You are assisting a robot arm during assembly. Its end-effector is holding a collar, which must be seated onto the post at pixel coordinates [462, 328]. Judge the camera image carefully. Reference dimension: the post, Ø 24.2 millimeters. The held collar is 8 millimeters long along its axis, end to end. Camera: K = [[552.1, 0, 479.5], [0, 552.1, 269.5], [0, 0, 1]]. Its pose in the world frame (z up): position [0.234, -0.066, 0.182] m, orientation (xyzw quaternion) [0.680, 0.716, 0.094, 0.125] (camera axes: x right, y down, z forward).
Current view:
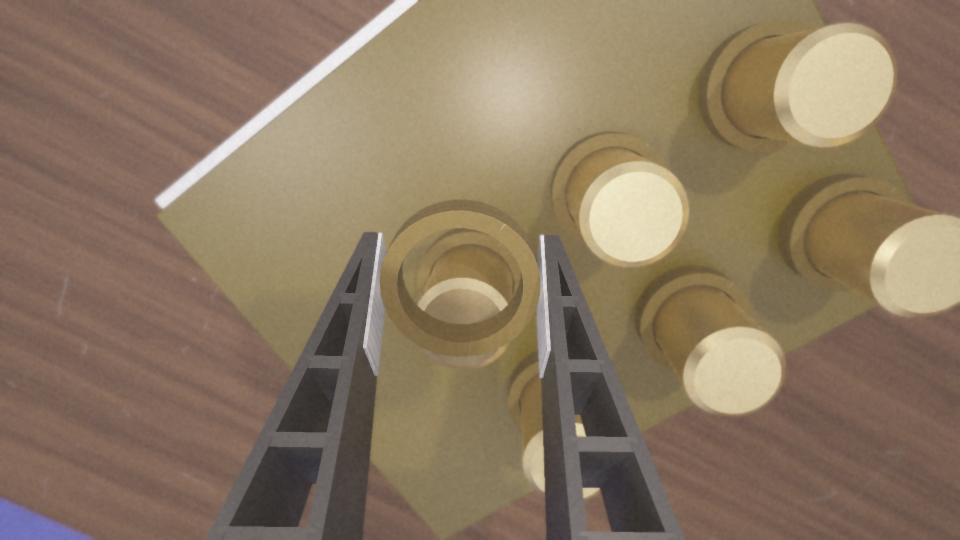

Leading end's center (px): [461, 272]
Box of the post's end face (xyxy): [420, 288, 504, 366]
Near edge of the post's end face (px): [471, 289]
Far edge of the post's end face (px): [454, 365]
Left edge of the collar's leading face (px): [387, 257]
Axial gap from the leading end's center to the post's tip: 9.6 mm
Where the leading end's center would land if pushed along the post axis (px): [465, 259]
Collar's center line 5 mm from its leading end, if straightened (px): [459, 279]
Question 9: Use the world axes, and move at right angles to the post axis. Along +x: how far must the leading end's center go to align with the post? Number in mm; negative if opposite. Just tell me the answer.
17.3
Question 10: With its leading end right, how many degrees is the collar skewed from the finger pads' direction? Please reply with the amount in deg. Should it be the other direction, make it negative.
0.0
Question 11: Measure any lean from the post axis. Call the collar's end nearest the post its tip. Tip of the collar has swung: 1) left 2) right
1
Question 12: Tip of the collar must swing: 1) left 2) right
2
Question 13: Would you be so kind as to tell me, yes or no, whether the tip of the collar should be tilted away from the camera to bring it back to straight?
Yes
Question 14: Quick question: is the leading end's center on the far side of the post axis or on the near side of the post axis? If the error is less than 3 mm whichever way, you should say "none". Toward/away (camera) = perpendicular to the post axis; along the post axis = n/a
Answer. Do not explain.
Near side
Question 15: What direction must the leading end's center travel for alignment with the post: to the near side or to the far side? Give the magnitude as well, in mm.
Far side, 17.0 mm
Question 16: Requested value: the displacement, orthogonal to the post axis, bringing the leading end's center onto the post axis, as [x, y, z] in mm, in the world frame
[17.3, 0.0, 0.0]
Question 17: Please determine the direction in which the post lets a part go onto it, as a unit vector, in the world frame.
[0.00, 0.00, -1.00]
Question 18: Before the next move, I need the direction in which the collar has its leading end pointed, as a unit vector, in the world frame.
[-0.09, -0.05, -0.99]
